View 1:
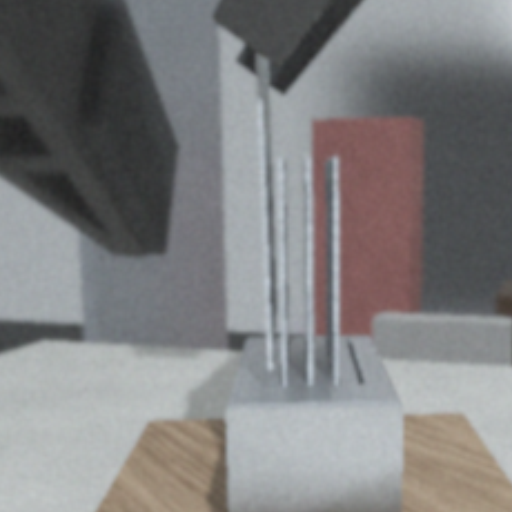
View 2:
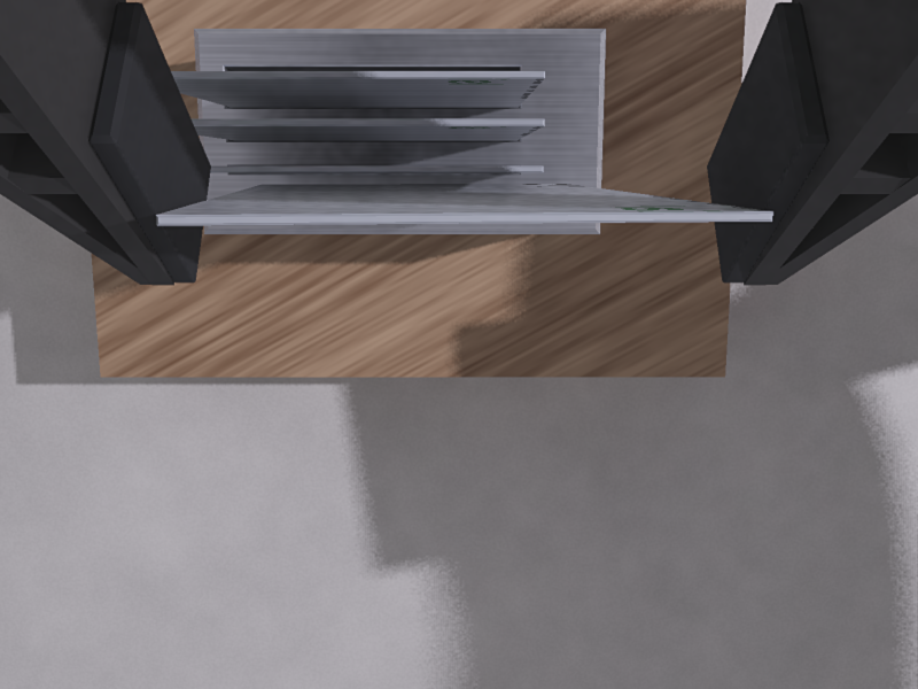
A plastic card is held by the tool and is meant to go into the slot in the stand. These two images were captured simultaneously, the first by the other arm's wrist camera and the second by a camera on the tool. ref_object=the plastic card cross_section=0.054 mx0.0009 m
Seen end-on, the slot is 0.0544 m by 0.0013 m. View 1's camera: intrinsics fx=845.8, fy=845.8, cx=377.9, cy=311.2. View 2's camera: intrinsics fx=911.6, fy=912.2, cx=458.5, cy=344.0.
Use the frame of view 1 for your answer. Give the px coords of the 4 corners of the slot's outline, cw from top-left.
(346, 339), (350, 339), (364, 383), (359, 383)

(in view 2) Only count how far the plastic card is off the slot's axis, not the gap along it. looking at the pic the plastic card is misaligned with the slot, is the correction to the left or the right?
to the left

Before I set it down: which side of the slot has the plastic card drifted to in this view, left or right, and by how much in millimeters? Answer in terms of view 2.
Right, 8.1 millimeters

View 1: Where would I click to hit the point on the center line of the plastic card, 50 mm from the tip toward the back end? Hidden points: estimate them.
(265, 130)

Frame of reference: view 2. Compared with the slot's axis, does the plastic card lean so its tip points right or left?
Left

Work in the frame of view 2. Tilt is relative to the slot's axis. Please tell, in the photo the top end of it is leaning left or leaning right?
right

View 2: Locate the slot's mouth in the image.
(372, 70)

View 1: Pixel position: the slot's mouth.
(354, 358)

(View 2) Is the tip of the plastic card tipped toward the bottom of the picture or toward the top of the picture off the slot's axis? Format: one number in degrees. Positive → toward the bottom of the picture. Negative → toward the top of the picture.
-1

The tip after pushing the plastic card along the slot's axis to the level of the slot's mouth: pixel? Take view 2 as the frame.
(417, 185)

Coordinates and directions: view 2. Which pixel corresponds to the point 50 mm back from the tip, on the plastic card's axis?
(439, 199)

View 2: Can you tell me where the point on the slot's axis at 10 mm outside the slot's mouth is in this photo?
(367, 63)

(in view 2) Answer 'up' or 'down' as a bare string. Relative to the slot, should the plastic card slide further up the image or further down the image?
up

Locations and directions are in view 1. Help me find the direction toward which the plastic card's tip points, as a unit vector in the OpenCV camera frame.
[0.00, 0.96, 0.27]

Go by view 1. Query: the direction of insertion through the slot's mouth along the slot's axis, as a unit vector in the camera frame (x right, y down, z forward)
[0.00, 0.99, 0.16]

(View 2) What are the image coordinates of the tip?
(415, 186)

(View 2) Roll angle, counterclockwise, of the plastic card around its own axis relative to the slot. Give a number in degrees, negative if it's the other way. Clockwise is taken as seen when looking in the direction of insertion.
0

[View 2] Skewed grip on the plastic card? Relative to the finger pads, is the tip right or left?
Left

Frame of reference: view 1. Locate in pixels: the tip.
(273, 334)

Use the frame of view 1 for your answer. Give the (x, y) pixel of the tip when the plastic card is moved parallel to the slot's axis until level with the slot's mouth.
(273, 367)

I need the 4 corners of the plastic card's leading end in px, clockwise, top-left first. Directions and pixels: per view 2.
(269, 184), (556, 183), (556, 188), (270, 189)

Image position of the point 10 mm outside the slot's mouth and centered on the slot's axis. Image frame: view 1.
(354, 321)

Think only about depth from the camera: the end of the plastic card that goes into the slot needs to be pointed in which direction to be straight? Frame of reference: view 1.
Toward the camera
